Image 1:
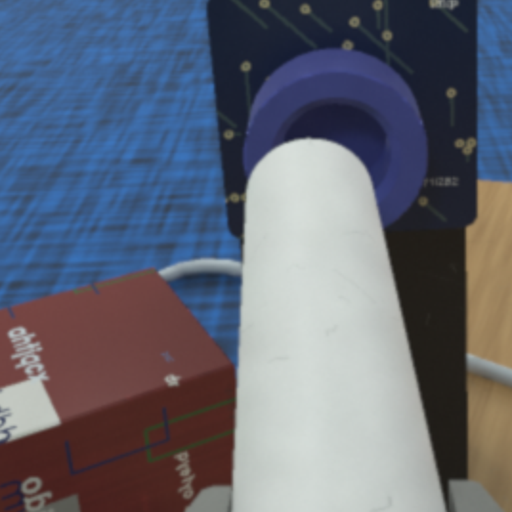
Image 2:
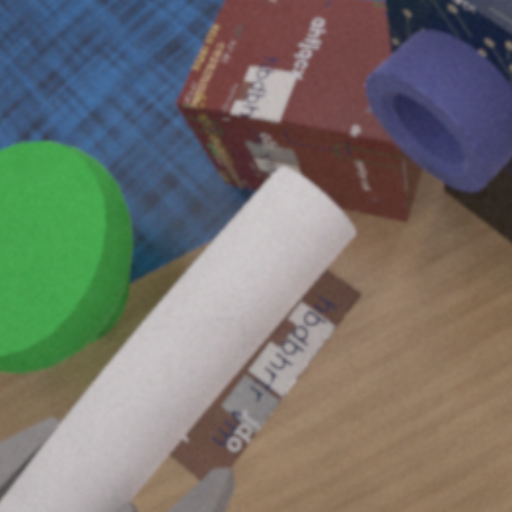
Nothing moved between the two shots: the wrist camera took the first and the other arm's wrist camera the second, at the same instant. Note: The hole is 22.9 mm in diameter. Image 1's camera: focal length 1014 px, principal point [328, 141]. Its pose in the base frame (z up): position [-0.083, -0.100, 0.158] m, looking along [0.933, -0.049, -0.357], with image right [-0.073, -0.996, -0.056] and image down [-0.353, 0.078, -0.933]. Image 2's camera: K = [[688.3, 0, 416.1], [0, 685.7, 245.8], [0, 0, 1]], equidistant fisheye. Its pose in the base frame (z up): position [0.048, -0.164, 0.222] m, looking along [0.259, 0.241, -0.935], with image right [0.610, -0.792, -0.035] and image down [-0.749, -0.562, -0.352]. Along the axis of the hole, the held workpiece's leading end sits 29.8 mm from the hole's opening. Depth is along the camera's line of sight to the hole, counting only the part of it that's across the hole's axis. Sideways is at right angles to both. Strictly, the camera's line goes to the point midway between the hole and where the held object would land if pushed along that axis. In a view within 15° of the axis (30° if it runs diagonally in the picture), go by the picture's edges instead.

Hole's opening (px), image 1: [336, 159]
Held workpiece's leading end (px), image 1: [309, 197]
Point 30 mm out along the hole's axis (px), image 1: [338, 222]
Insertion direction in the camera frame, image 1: [-0.01, -0.36, 0.93]
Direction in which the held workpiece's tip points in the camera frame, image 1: [-0.06, -0.38, 0.92]
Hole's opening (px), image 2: [423, 134]
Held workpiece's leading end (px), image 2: [317, 201]
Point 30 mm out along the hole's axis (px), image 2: [335, 223]
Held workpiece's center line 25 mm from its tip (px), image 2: [242, 286]
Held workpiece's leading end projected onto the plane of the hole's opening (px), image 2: [406, 112]
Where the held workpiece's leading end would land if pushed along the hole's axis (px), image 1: [311, 138]
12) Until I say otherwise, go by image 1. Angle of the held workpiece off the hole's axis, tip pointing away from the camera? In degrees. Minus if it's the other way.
-1
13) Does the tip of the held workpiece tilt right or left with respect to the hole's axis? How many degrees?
3° left
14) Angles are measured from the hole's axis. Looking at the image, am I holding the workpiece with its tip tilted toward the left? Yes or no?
Yes
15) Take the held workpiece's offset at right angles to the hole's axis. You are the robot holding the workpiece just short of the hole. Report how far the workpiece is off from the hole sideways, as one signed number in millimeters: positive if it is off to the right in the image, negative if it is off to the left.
-5.1 mm
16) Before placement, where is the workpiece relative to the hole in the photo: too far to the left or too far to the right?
It's too far to the left.
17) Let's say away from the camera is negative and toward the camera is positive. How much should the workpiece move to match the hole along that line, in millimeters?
-4.7 mm
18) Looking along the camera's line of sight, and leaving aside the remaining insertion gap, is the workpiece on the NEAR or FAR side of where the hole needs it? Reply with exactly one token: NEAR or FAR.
NEAR
